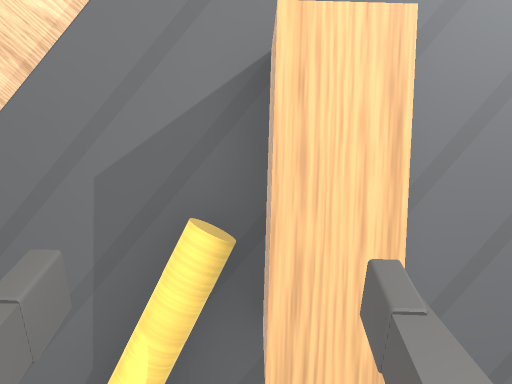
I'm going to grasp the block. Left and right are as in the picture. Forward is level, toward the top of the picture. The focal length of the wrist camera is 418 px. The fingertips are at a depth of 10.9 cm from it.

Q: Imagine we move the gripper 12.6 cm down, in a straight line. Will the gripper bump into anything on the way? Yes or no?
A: Yes
